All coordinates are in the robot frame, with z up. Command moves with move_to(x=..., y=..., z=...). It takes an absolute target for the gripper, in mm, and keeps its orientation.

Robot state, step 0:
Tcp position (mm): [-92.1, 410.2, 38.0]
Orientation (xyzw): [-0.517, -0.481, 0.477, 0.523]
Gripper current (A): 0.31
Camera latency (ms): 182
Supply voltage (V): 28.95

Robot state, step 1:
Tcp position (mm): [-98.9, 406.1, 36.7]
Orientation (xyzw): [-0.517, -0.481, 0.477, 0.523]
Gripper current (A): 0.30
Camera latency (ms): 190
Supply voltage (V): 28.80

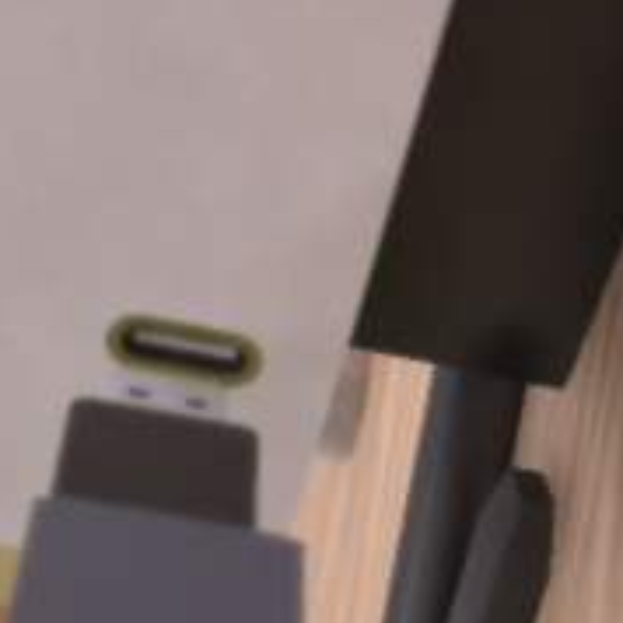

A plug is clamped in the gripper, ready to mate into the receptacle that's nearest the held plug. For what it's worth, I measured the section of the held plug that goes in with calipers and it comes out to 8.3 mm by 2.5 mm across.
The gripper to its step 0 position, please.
move_to(x=-92.1, y=410.2, z=38.0)
